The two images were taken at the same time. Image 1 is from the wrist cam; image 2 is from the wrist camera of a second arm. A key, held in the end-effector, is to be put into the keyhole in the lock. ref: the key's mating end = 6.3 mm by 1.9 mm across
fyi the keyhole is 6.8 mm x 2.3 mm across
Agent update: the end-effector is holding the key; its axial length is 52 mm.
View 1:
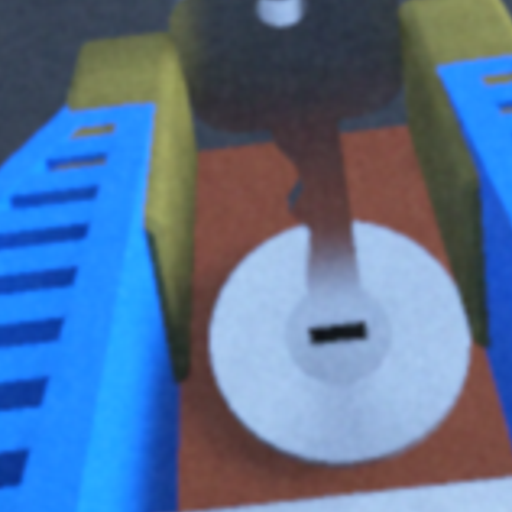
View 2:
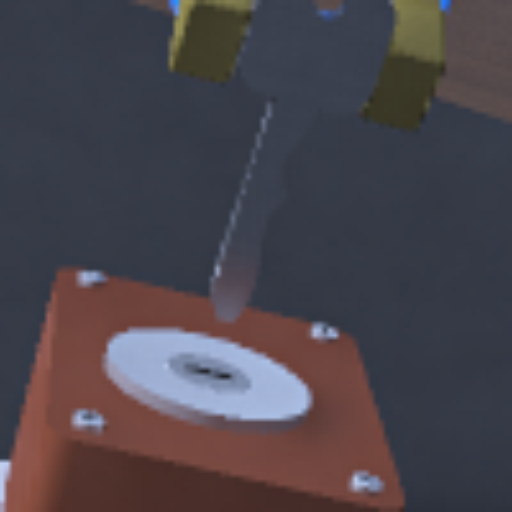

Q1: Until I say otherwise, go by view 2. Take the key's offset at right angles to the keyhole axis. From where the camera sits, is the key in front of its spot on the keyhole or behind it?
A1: behind
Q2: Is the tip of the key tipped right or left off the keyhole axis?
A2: Left
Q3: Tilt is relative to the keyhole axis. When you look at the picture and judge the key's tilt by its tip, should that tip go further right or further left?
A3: The tip should go further right.
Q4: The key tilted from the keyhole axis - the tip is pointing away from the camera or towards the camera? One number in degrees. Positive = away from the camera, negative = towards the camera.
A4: 5
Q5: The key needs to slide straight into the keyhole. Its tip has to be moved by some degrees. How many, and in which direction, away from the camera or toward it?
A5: 5 degrees, toward the camera.
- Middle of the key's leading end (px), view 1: [334, 309]
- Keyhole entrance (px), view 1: [338, 333]
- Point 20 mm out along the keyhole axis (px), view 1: [328, 248]
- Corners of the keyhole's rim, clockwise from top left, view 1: [307, 327], [366, 320], [368, 339], [309, 346]
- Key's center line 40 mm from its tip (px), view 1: [292, 62]
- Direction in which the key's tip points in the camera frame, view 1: [0.16, 0.67, 0.72]
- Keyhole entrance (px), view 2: [209, 372]
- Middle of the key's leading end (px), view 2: [224, 317]
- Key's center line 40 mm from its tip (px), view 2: [311, 56]
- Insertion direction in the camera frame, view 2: [-0.24, 0.87, 0.43]
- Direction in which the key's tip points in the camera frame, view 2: [-0.26, 0.83, 0.50]
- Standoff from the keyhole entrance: 8 mm
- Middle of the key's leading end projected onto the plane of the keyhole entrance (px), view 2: [209, 370]
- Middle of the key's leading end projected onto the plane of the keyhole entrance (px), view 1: [338, 341]
